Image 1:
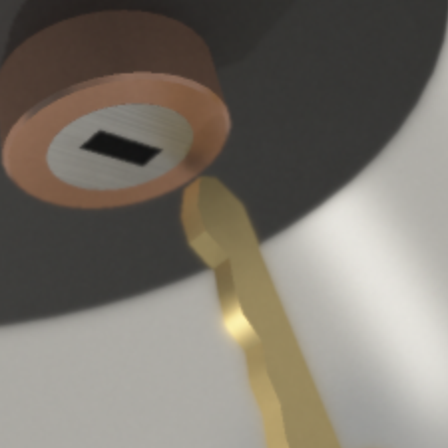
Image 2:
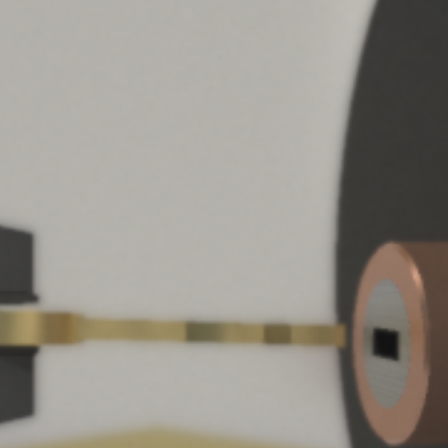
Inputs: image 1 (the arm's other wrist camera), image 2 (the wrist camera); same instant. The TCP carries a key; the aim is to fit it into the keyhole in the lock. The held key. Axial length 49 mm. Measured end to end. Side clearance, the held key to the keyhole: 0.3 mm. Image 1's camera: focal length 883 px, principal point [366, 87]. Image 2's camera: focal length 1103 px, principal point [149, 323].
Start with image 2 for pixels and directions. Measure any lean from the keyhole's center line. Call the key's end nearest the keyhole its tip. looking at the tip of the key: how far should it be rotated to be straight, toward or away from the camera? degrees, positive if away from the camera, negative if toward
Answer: +11.0°

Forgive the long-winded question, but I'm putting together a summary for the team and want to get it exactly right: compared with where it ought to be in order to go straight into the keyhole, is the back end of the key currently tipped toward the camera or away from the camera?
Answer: Away

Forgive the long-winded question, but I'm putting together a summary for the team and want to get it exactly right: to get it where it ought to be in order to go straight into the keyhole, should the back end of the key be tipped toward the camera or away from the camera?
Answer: Toward

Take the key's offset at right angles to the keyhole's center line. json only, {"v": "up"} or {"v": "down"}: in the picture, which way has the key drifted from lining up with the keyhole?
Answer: {"v": "up"}

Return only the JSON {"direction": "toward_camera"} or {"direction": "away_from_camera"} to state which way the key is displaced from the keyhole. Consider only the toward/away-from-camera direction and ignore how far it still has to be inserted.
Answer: {"direction": "away_from_camera"}

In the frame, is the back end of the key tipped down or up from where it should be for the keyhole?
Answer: up
